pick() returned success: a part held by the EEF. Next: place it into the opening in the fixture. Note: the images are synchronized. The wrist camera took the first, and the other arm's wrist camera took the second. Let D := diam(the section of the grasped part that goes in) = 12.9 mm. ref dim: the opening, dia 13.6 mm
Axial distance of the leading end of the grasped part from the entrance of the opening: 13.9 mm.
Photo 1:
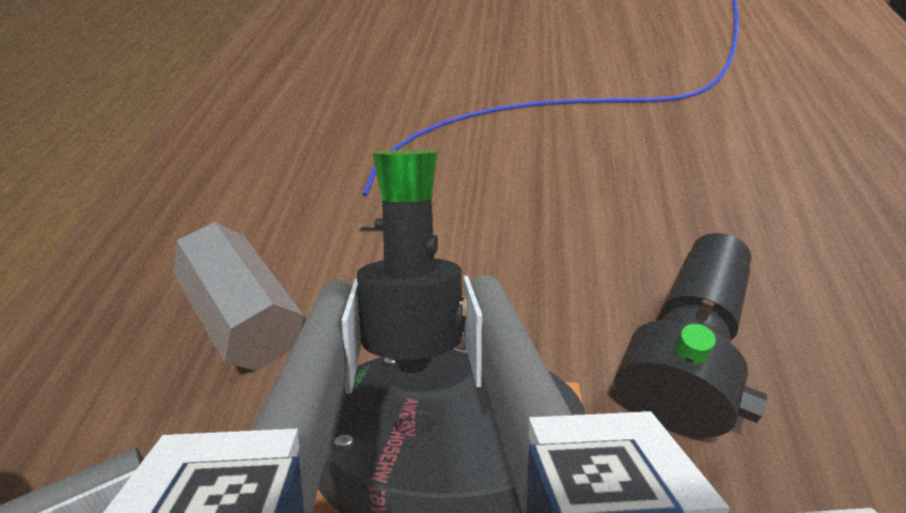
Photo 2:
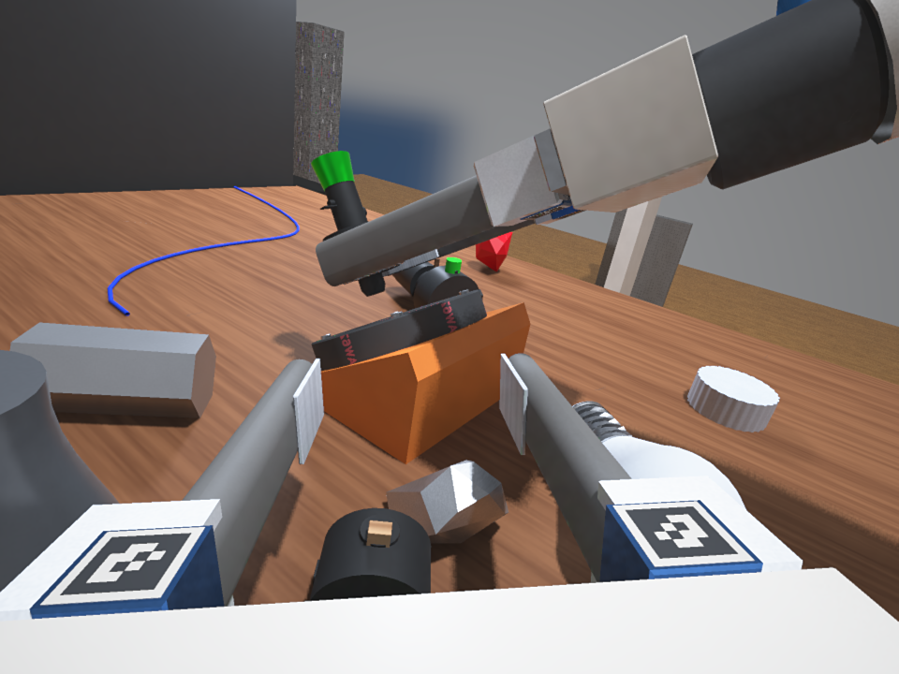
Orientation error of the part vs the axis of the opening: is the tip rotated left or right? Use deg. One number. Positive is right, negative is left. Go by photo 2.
0
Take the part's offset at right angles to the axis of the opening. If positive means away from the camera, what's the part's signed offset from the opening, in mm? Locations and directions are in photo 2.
+6 mm
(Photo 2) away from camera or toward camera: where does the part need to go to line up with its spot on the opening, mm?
toward camera, 6 mm
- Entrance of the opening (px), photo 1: x=415, y=423
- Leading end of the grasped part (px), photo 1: x=413, y=366
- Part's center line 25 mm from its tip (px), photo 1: x=410, y=295
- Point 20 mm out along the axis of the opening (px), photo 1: x=414, y=366
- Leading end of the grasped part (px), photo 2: x=375, y=294
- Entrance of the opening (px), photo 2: x=403, y=313
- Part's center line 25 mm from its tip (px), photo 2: x=360, y=247
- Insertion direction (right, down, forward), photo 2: [0.30, 0.95, 0.09]
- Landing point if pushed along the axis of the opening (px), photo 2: x=384, y=319
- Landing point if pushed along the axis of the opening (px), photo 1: x=413, y=403
